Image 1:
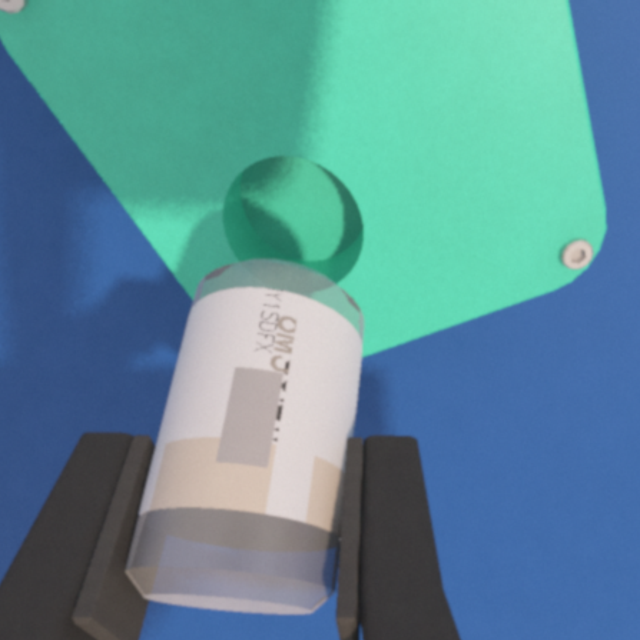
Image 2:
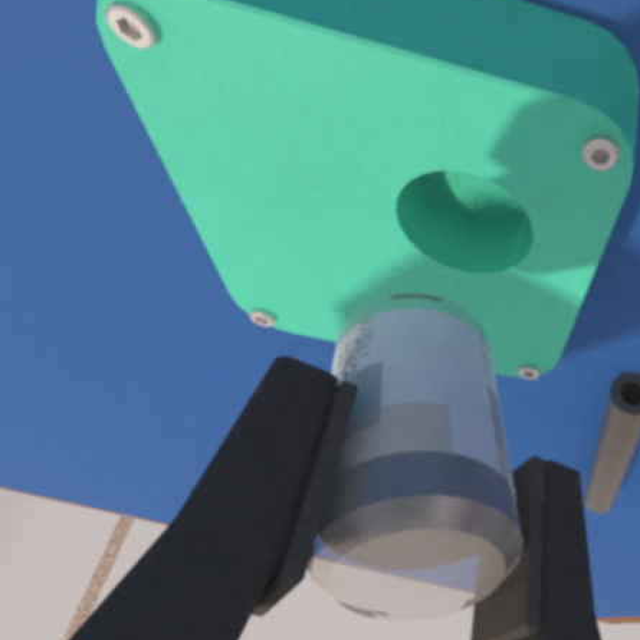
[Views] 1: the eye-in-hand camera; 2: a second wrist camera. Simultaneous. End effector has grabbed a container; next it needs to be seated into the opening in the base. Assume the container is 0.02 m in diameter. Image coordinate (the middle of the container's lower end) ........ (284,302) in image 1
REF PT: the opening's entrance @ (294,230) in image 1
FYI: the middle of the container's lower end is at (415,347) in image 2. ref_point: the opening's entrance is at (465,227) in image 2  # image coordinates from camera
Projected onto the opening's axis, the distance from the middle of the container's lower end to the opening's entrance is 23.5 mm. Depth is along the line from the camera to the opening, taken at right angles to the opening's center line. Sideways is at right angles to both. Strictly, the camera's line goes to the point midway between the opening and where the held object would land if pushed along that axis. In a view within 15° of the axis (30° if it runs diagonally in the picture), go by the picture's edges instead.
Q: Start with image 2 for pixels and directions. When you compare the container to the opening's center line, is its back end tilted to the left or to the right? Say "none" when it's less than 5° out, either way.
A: right
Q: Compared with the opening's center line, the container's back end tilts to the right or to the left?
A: right
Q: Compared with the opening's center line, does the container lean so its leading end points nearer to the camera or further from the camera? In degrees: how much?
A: 23° further
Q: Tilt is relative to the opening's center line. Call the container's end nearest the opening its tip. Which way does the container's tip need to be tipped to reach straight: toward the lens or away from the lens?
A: Toward the lens, by 23°.
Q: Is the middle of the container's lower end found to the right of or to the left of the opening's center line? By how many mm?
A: 2.6 mm left
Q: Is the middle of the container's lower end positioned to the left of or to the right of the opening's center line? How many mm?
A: 2.6 mm left
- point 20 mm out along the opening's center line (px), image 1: (270,294)
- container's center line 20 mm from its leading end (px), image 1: (257,455)
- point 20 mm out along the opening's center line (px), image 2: (439,332)
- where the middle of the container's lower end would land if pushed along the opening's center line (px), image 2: (449,222)
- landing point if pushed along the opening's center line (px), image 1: (309,225)
